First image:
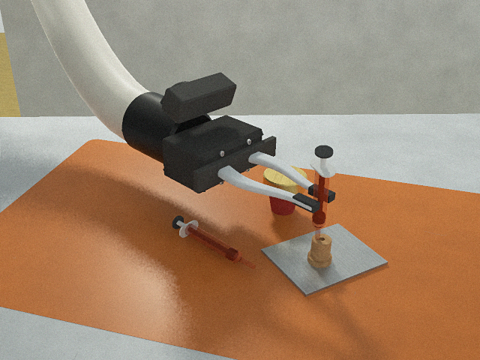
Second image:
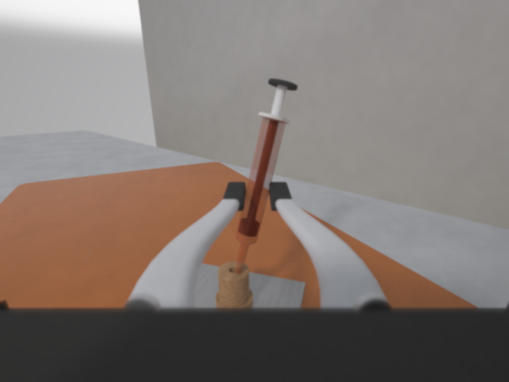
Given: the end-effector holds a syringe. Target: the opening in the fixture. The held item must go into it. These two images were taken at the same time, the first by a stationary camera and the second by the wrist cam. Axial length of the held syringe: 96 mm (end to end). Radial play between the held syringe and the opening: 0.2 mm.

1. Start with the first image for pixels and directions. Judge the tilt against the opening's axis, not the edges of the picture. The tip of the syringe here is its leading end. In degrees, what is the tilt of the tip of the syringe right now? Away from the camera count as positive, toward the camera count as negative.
+14.5°

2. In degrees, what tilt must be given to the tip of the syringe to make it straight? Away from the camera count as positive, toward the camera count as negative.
-14.5°

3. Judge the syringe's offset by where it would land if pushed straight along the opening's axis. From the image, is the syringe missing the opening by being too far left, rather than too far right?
Yes

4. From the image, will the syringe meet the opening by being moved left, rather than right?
No

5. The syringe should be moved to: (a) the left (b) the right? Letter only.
b

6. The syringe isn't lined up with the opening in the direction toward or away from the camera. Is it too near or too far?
Too near

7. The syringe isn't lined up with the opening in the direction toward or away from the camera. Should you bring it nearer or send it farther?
Farther

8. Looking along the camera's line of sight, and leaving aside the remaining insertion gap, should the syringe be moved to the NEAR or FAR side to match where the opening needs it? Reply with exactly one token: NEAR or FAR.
FAR

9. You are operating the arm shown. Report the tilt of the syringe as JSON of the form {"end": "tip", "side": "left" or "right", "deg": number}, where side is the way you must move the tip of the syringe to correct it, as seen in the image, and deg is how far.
{"end": "tip", "side": "left", "deg": 1.5}

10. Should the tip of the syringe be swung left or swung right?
It should be swung left.
